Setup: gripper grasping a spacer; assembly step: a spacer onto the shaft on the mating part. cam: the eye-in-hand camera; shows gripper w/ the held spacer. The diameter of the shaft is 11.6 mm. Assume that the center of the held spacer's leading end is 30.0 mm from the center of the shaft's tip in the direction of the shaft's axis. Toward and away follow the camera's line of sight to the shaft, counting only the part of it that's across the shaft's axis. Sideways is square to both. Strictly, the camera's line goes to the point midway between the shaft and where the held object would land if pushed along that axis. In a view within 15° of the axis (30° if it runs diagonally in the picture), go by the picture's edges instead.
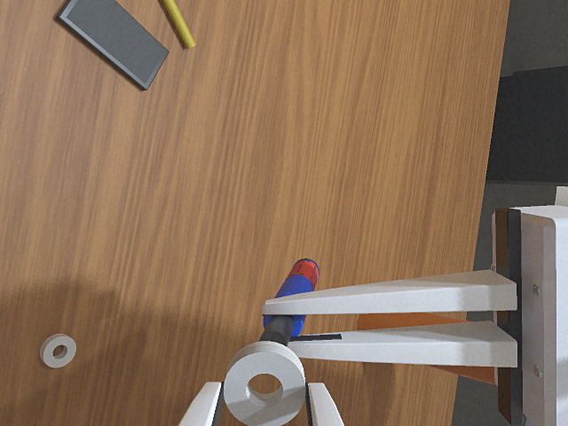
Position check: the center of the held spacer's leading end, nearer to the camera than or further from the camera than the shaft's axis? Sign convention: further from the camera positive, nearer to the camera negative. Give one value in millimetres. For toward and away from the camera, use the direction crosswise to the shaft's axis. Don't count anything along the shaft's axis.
-1
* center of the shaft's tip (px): [272, 344]
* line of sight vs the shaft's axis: 24°
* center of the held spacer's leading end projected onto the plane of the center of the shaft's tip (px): [279, 344]

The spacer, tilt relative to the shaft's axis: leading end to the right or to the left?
left

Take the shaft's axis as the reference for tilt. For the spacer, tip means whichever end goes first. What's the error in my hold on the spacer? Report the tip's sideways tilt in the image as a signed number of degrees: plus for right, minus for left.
-10°
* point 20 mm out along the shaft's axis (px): [263, 365]
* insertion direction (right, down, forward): [0.15, -0.10, 0.98]
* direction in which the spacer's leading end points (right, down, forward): [-0.01, -0.15, 0.99]
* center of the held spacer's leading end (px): [265, 377]
